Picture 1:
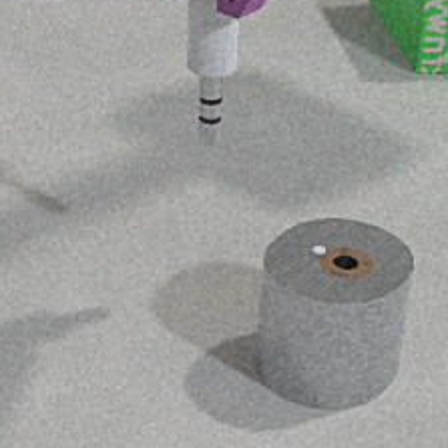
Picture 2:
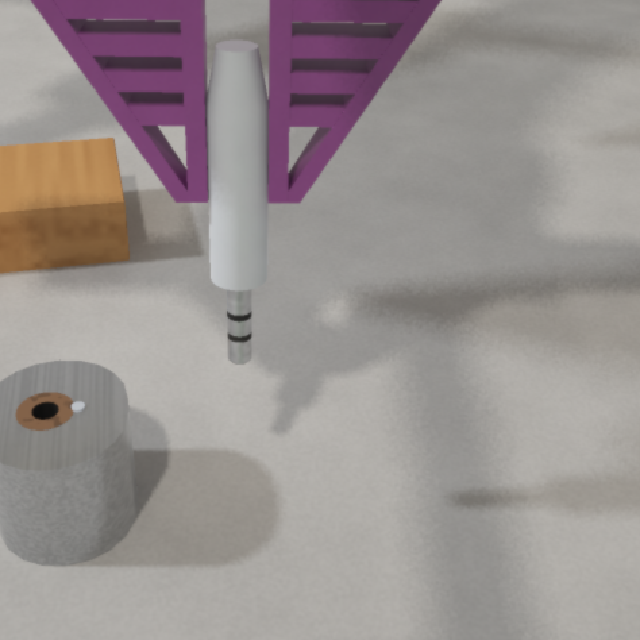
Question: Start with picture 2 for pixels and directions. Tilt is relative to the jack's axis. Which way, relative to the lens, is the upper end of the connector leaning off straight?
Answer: Away from the lens
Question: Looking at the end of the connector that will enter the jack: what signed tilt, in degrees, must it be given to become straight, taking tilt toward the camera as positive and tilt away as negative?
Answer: -3°
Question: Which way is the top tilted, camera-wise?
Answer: Away from the camera.
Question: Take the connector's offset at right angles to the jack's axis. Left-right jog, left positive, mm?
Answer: 29 mm
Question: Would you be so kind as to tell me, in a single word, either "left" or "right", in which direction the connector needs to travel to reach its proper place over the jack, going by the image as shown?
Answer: left
